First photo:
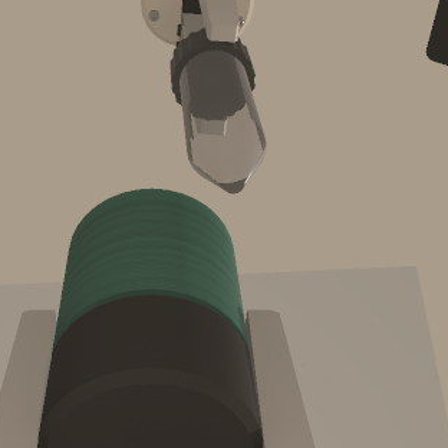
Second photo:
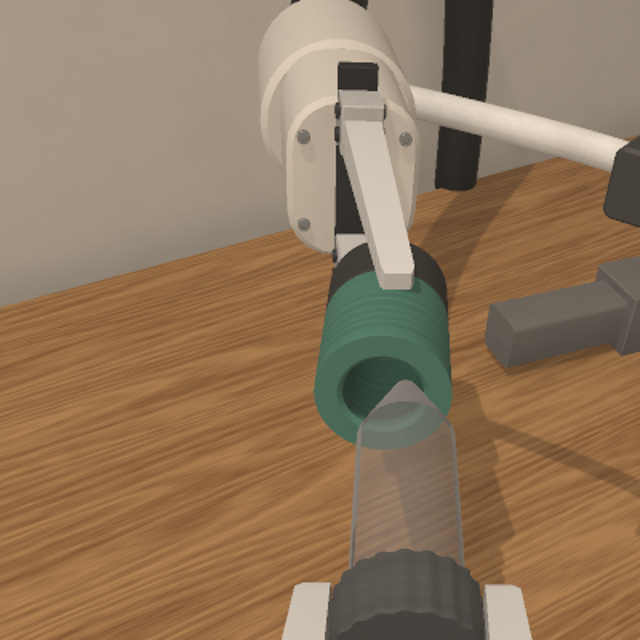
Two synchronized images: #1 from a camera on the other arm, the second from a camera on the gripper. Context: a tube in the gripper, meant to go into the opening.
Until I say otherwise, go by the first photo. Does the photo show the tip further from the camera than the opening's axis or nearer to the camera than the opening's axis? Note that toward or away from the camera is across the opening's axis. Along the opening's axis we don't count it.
nearer

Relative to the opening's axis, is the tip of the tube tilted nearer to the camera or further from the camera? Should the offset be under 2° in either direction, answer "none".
none
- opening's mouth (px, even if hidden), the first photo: (151, 260)
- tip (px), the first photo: (233, 184)
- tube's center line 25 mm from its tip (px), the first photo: (224, 138)
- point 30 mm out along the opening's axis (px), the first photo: (151, 193)
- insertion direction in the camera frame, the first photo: [0.02, 0.52, -0.86]
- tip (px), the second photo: (405, 389)
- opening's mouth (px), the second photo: (382, 395)
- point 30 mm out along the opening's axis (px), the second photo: (379, 467)
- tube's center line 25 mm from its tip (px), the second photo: (406, 459)
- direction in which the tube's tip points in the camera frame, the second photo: [-0.01, -0.66, 0.75]
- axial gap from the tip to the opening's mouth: 26 mm
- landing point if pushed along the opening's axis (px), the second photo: (406, 330)
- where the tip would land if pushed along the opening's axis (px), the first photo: (243, 242)
